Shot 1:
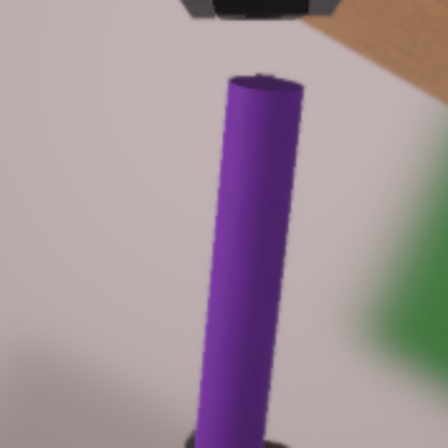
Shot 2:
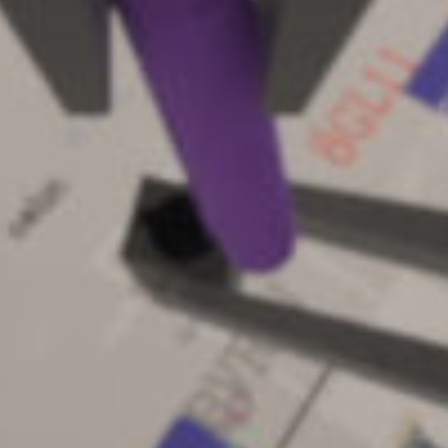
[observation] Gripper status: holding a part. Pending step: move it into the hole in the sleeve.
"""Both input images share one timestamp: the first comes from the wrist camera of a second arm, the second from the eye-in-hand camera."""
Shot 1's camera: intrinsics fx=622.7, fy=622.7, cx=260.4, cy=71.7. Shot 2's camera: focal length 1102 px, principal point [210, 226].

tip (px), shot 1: [266, 83]
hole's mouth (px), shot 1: [260, 18]
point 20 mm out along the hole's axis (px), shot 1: [261, 148]
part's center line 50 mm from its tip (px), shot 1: [232, 412]
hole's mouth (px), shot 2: [183, 228]
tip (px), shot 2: [260, 239]
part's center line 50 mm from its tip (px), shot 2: [215, 83]
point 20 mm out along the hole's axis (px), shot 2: [175, 199]
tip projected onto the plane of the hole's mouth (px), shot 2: [258, 250]
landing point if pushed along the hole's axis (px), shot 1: [266, 14]
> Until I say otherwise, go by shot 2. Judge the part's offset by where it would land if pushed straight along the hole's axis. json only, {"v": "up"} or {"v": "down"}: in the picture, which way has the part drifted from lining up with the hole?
{"v": "down"}
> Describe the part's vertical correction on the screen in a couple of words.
Move it up
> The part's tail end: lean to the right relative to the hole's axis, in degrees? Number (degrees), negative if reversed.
-6
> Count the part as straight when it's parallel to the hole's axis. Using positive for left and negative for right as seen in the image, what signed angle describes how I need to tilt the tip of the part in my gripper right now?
6°
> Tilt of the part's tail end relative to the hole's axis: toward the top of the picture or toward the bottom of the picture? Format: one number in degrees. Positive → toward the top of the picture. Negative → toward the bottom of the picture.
8
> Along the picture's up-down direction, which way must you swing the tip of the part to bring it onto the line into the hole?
Upward
